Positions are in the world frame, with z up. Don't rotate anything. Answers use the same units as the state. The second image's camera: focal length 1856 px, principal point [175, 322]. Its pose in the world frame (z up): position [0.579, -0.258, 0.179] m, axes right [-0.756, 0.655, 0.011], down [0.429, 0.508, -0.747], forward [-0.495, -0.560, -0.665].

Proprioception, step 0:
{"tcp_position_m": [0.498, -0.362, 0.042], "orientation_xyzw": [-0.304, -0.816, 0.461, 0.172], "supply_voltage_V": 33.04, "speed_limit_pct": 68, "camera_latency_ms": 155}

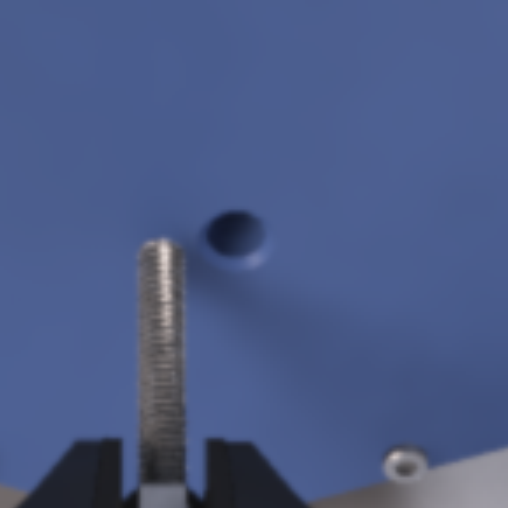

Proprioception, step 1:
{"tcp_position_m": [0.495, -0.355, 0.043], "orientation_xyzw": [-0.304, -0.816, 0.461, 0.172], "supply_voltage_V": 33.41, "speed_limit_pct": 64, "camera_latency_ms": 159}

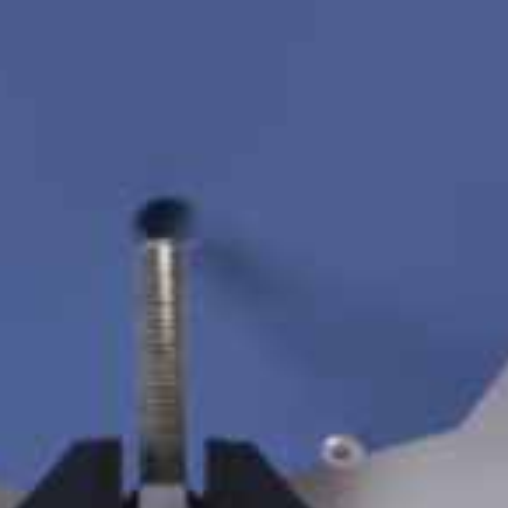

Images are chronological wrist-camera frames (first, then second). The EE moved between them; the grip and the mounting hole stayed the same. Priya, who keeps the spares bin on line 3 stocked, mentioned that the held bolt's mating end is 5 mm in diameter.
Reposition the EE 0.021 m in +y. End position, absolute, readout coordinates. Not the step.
[0.495, -0.334, 0.043]
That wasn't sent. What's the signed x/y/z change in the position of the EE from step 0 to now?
[-0.003, 0.007, 0.001]
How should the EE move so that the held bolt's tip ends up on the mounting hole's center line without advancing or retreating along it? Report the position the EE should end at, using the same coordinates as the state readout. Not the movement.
[0.494, -0.354, 0.043]
